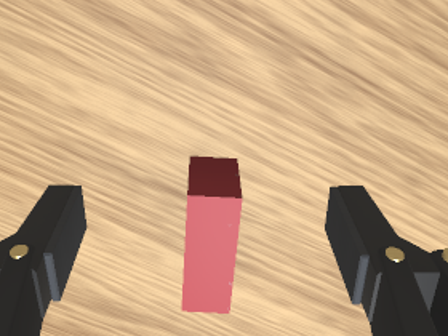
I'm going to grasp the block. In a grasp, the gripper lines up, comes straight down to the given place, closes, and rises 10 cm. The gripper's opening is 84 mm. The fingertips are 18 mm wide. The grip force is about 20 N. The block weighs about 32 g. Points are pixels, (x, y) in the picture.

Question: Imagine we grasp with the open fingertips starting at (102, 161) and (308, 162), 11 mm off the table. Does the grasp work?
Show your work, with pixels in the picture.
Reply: Way in: clear.
The fingers overlap it by 17 mm from their tips.
Width at the pads: 20 mm
Once gripped, the pads press on it head-on.
Weight: about 32 g
Center of mass: (209, 234), 29 mm horizontally from the middle of where it's gripped
The pads can hold that.
Answer: Yes
